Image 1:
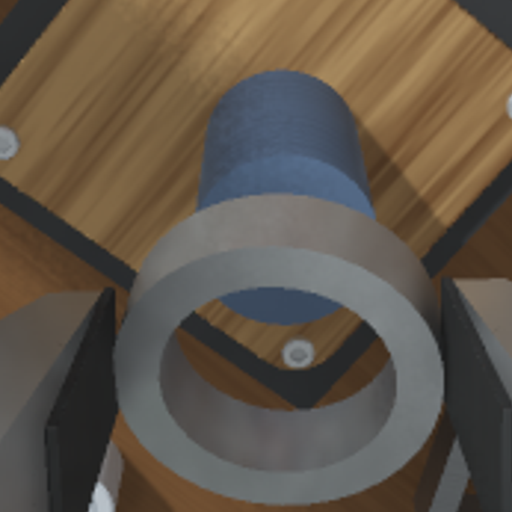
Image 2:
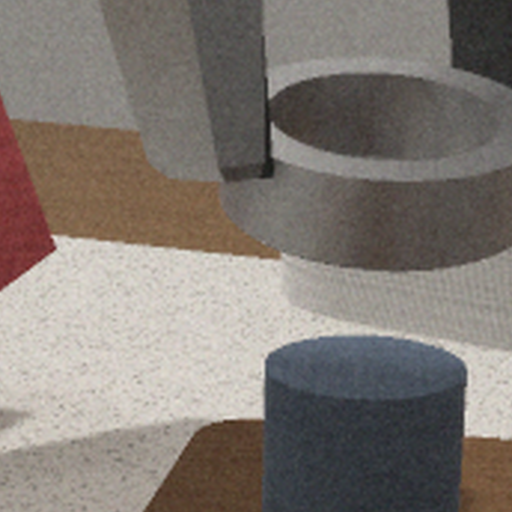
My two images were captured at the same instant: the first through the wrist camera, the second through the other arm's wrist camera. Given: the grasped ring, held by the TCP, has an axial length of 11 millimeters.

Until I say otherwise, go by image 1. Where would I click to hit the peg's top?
(285, 242)
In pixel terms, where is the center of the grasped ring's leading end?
(285, 325)
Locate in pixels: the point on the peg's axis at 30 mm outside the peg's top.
(289, 349)
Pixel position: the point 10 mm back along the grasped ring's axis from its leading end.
(278, 379)
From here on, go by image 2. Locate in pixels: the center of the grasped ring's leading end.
(377, 201)
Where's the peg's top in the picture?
(365, 365)
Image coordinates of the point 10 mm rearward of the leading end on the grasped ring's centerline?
(383, 122)
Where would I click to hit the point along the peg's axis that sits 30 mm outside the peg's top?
(375, 123)
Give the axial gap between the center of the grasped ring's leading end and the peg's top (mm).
21.1 mm
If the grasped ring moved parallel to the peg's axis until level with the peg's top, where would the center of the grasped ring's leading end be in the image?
(370, 369)
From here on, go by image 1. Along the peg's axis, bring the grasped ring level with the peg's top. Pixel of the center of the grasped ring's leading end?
(283, 252)
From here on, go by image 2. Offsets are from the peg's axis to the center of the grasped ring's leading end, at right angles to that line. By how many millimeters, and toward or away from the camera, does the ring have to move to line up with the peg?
1.5 mm away from the camera.
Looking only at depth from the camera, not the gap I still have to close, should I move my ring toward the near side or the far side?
Toward the far side.
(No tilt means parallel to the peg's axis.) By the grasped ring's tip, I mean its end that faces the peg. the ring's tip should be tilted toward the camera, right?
yes
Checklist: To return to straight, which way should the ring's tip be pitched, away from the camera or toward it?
The tip should be pitched 11° toward the camera.
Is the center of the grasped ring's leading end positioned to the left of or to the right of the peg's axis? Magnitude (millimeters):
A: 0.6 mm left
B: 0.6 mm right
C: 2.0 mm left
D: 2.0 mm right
B
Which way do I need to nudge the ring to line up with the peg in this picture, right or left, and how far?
Left, 0.6 mm
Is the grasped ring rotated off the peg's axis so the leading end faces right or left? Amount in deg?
Left, 2 degrees
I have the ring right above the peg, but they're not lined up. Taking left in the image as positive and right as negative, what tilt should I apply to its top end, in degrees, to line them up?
2°
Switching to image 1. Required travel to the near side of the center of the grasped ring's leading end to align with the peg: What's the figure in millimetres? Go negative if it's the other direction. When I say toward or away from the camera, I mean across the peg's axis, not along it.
1.5
